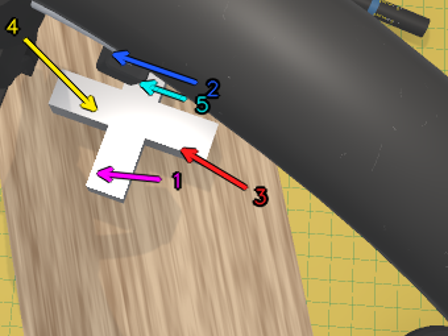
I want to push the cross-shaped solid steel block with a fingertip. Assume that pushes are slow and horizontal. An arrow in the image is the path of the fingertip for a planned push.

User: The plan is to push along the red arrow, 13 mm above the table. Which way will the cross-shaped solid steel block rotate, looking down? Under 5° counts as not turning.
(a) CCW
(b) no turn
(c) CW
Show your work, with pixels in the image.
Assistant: The push goes from (245, 187) to (183, 150).
In the image, it goes mostly left.
The center of mass is at (133, 118).
The push's line passes through the center of mass.
Pushing left, through the center of mass, slides it with almost no turn.
Answer: b
